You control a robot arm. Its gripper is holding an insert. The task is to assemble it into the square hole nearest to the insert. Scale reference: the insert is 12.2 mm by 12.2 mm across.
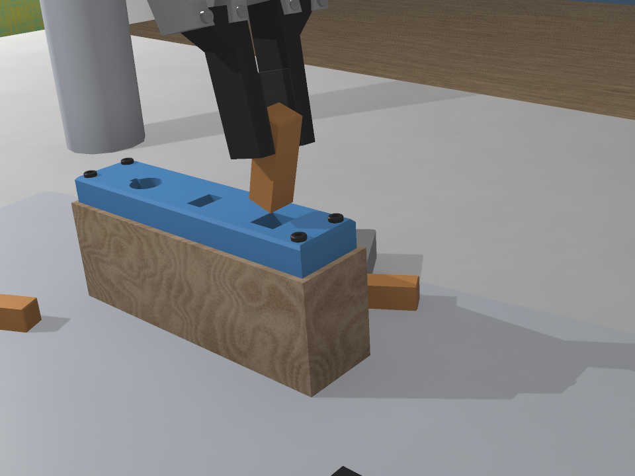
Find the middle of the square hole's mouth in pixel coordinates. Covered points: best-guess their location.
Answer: (272, 220)
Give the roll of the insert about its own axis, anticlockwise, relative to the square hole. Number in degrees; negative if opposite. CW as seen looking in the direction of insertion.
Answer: -3
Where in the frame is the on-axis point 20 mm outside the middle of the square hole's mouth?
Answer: (268, 172)
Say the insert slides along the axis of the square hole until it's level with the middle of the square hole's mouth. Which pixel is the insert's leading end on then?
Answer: (272, 220)
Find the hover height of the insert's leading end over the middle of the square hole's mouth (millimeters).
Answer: 8.0
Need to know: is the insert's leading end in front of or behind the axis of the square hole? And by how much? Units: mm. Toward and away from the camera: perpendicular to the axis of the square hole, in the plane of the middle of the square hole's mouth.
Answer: 0.0 mm
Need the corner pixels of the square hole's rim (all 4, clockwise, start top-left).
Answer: (249, 222), (272, 212), (295, 218), (273, 229)
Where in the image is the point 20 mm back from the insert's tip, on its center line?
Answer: (274, 159)
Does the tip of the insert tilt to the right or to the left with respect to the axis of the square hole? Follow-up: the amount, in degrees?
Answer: 8° left
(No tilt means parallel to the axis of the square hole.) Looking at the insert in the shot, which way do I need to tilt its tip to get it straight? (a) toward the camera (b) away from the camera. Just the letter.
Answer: a
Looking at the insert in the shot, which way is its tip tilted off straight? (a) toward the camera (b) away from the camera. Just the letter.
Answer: b
